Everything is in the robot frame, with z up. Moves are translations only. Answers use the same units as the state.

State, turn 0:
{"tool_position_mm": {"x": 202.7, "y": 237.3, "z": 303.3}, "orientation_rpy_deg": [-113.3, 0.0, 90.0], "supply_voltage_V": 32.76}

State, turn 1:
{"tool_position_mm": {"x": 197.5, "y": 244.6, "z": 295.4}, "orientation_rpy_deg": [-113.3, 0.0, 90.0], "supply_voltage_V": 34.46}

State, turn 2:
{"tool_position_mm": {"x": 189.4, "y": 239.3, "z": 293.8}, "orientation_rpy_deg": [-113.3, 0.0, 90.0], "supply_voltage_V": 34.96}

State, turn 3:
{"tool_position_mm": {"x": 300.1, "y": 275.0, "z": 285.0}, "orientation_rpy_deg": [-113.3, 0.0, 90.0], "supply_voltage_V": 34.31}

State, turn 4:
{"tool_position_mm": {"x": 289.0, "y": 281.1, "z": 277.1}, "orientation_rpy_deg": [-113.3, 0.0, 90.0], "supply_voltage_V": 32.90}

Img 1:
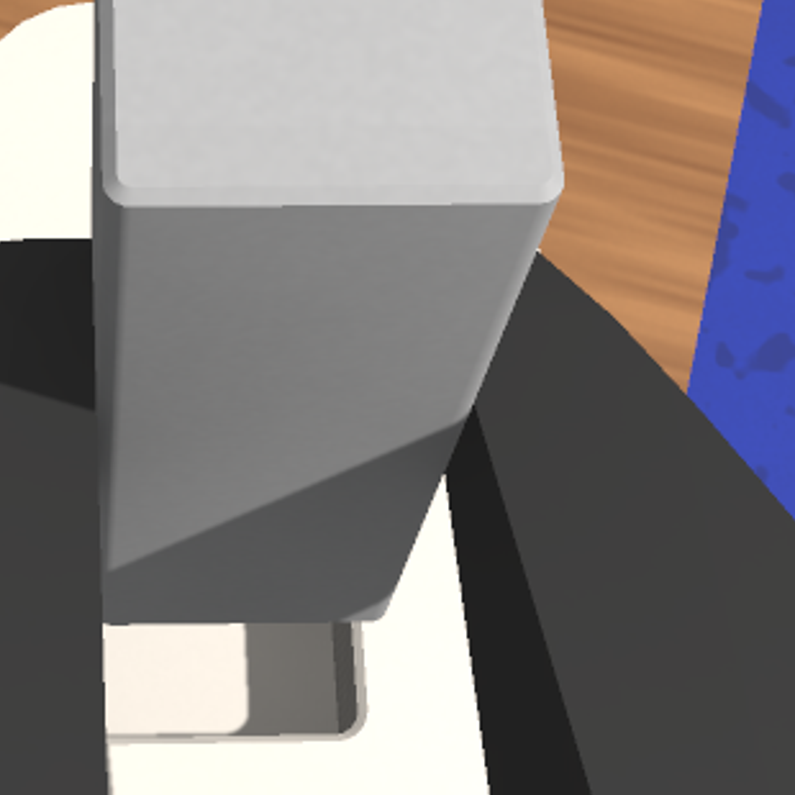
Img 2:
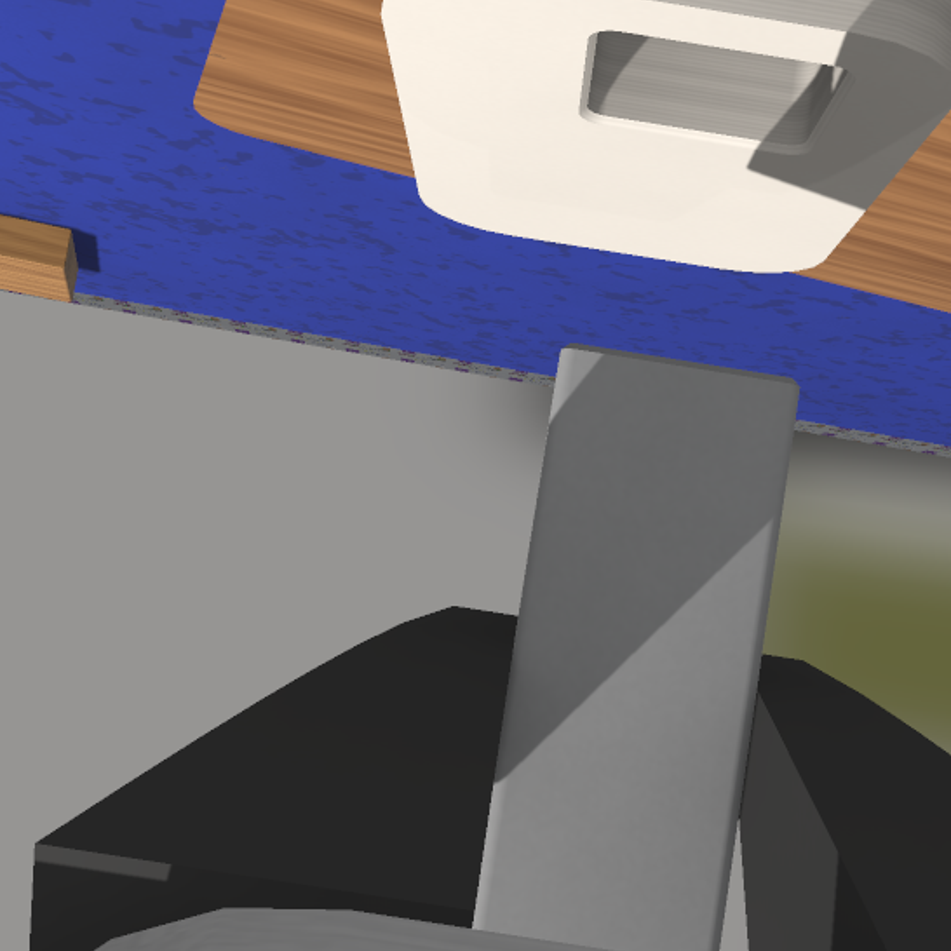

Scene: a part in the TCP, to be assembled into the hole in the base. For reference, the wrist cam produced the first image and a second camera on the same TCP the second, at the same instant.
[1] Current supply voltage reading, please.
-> 32.90 V
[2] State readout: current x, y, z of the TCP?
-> {"x": 289.0, "y": 281.1, "z": 277.1}
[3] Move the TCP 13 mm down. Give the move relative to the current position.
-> {"x": 0.0, "y": 0.0, "z": -13.0}
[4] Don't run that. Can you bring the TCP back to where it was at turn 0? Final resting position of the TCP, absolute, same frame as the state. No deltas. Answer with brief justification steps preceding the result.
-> Now at {"x": 289.0, "y": 281.1, "z": 277.1}
Move by {"x": -86.3, "y": -43.8, "z": 26.2}
x: 289.0 - 86.3 = 202.7
y: 281.1 - 43.8 = 237.3
z: 277.1 + 26.2 = 303.3
=> {"x": 202.7, "y": 237.3, "z": 303.3}
